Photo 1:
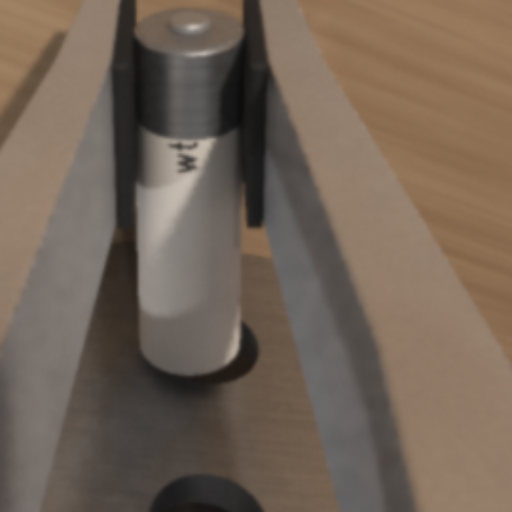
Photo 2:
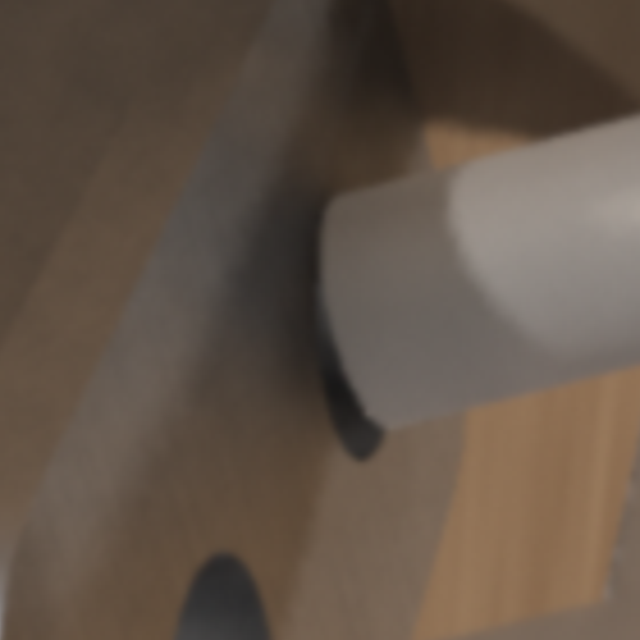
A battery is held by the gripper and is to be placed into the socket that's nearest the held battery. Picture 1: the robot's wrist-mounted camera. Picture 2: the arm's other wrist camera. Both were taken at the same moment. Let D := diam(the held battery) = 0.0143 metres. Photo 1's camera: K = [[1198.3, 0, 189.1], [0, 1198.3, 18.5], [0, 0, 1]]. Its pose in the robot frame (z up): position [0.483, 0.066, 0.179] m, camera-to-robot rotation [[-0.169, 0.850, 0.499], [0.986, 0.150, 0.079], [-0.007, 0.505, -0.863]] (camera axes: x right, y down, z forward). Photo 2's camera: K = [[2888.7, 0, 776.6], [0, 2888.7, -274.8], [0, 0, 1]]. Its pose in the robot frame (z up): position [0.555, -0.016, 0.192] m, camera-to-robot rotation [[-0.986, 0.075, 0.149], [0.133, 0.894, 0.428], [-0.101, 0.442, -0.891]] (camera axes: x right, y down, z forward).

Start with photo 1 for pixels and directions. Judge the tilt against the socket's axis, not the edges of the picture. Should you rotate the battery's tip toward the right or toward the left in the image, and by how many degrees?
Toward the left, 9°
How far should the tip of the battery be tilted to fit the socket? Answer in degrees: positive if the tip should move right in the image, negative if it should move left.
-9°
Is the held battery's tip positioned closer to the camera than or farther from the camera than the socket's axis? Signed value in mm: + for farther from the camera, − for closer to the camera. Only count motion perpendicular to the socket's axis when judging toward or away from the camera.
-1.9
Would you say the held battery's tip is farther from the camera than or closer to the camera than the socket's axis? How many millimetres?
Closer, 1.9 mm
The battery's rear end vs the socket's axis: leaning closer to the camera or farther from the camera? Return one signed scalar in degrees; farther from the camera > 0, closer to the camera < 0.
5
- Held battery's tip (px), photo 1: [189, 343]
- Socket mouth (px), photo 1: [207, 343]
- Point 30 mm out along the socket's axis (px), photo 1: [239, 181]
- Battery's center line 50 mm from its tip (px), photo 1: [189, 27]
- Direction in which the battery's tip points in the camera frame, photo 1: [0.00, 0.91, 0.41]
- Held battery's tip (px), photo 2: [361, 312]
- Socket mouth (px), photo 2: [358, 334]
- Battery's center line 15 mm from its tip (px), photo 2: [596, 251]
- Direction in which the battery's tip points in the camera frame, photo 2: [-0.95, 0.27, 0.13]
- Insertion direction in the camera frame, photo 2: [-0.98, 0.11, 0.16]
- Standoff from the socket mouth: 1.2 mm
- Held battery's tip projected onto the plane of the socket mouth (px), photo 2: [342, 314]
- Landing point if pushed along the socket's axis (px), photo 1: [188, 349]
